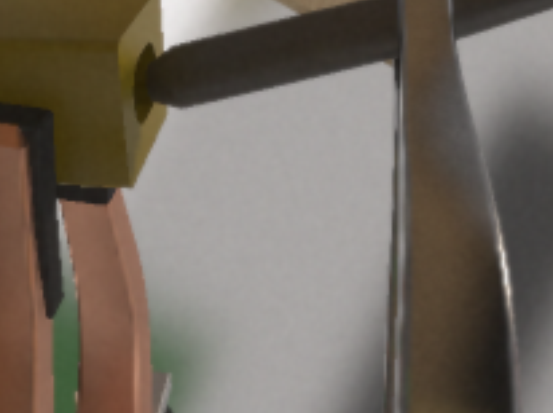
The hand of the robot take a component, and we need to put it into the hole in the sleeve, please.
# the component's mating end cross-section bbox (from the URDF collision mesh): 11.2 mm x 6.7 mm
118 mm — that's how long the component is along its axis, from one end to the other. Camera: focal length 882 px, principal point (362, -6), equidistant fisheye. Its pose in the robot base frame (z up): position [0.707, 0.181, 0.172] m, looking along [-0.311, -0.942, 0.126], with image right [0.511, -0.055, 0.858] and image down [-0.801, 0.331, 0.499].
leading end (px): (151, 83)
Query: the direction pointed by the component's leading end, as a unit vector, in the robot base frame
[-0.69, 0.13, -0.71]
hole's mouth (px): (145, 82)
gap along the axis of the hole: 1 mm
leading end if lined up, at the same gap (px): (151, 82)
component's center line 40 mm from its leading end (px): (417, 18)
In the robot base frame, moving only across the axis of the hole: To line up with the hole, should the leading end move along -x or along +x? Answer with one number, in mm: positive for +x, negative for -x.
0
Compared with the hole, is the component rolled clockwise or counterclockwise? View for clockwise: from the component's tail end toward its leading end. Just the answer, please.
counterclockwise
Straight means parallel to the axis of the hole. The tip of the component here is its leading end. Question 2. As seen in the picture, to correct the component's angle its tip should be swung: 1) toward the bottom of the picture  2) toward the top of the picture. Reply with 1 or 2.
2
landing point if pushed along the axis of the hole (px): (145, 82)
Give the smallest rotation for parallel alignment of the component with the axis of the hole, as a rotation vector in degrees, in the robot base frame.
[-4, -14, 1]
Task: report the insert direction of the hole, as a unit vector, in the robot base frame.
[-0.50, 0.06, -0.87]
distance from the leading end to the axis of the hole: 0 mm
